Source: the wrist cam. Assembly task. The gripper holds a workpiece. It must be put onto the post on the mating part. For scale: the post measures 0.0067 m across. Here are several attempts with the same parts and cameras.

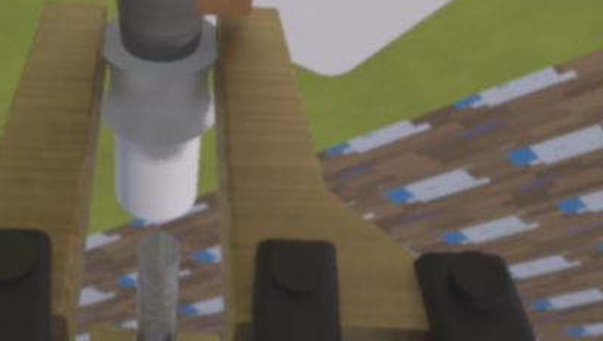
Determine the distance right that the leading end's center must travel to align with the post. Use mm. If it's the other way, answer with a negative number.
0.8
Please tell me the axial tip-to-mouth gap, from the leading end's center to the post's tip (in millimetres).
15.9

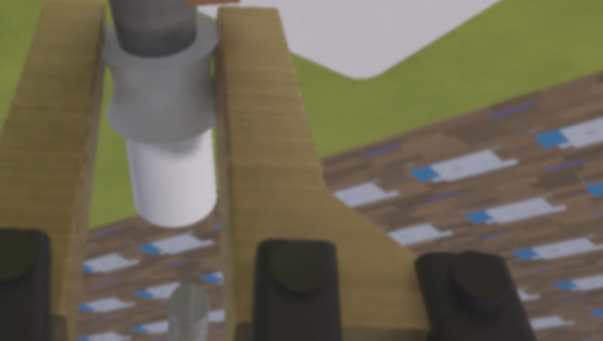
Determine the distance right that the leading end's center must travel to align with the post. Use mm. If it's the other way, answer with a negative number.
3.1
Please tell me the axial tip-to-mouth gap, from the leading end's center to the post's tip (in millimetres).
28.6

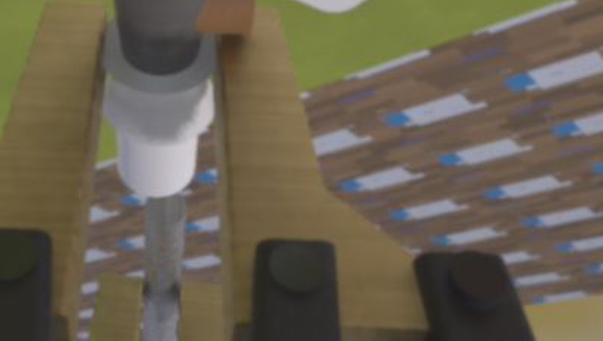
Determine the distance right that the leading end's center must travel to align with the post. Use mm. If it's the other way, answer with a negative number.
1.8
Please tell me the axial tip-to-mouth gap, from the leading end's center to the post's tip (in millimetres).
12.0
